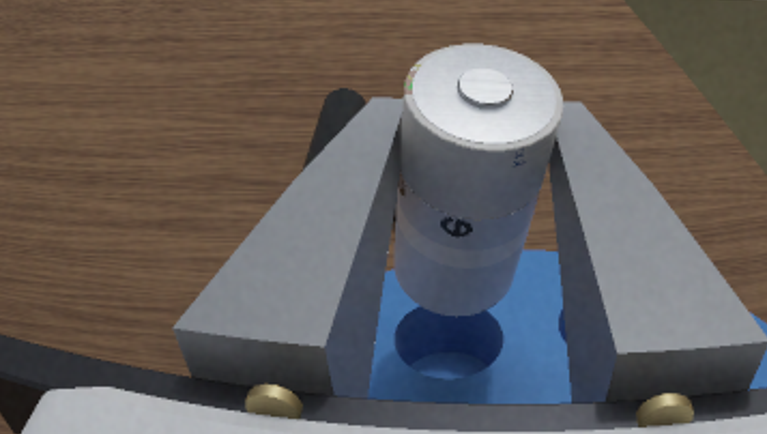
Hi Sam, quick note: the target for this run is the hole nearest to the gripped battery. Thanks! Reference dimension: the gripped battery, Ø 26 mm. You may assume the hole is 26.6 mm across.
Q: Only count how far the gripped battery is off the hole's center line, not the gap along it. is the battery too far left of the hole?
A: no

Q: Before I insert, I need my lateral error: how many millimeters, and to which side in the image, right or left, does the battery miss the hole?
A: 1.3 mm, right

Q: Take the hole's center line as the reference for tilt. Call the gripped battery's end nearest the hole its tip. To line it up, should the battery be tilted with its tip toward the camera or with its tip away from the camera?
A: Tilt it 14.7° with its tip toward the camera.

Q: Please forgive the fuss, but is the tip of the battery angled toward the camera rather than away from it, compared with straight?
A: No

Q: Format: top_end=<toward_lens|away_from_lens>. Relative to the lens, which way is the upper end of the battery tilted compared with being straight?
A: top_end=toward_lens

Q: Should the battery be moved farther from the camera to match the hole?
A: Yes

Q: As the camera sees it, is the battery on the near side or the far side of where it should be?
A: the near side

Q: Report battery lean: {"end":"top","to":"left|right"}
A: {"end":"top","to":"right"}

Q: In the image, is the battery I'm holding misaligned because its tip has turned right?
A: No
